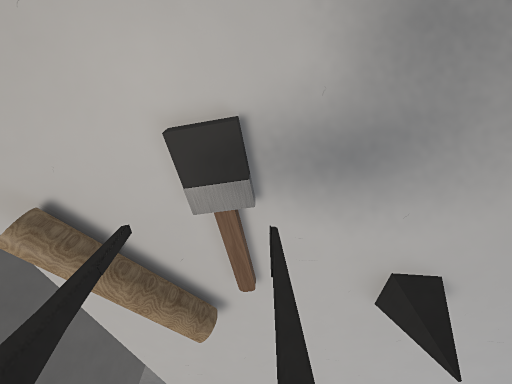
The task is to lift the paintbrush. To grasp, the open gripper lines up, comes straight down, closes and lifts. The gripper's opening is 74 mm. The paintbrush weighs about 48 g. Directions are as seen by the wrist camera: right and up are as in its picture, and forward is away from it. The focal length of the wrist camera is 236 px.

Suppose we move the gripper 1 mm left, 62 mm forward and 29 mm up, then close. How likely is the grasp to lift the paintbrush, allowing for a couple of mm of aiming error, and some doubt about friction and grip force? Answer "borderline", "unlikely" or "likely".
likely

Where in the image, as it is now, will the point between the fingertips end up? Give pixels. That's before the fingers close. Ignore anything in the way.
[216, 180]

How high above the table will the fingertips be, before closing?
7 mm
